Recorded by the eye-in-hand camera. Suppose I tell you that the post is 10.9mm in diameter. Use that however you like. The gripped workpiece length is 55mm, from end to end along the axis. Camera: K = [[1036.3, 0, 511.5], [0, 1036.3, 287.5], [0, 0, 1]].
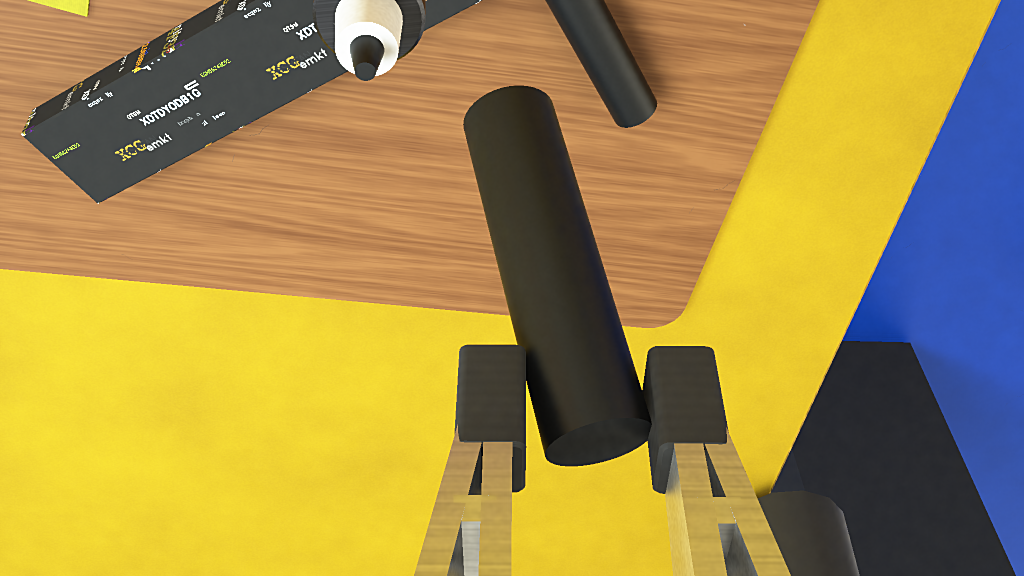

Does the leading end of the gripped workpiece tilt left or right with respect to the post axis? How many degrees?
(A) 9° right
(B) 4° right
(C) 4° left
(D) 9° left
D
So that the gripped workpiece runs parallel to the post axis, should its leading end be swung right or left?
right
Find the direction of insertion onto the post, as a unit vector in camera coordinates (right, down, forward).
[-0.06, -0.70, 0.71]
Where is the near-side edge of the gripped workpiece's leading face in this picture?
(512, 84)
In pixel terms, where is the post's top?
(365, 71)
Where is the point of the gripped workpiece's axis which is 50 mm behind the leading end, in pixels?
(590, 409)
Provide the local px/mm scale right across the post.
6.6
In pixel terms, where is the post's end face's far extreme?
(365, 80)
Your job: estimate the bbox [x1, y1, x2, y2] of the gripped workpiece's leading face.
[462, 84, 553, 146]
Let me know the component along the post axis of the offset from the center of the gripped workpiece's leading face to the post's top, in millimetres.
5.0 mm
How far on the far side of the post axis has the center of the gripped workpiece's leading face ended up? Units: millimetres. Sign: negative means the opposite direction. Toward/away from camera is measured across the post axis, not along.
4.8
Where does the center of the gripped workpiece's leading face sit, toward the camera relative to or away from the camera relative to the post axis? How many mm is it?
away, 4.8 mm
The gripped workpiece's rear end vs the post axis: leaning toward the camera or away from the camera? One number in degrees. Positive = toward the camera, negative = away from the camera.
-14
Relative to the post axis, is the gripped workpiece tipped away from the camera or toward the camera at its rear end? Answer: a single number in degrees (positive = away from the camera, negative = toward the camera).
14
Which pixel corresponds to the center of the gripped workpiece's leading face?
(508, 116)
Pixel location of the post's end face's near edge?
(364, 62)
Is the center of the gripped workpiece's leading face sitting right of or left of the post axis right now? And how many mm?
right, 21.6 mm
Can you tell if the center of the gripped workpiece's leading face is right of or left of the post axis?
right
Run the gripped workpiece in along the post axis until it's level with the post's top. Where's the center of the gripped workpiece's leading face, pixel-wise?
(506, 98)
